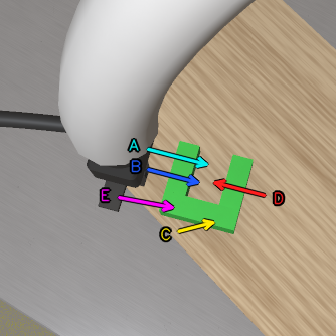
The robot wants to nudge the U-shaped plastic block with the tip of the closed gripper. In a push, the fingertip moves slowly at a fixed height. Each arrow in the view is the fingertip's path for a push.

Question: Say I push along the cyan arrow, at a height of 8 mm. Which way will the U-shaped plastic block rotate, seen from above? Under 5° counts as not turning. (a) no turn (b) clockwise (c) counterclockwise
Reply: b
